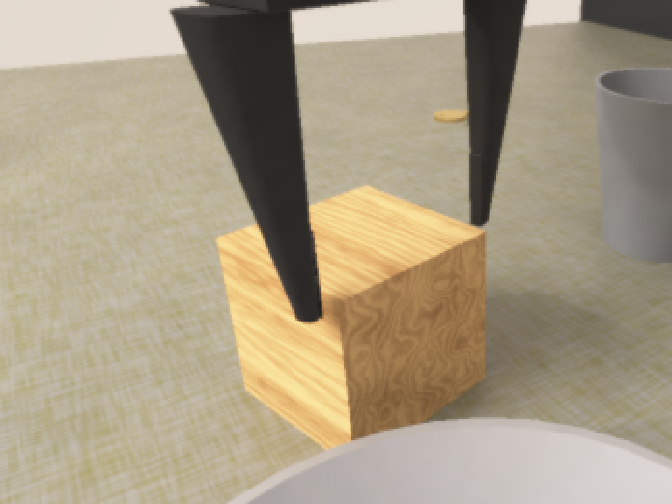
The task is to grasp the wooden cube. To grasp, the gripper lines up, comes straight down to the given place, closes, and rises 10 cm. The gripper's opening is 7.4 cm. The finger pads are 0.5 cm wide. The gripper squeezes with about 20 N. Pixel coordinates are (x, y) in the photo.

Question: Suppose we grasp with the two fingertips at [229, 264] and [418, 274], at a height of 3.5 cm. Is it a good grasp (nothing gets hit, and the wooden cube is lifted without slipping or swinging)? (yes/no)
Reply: no
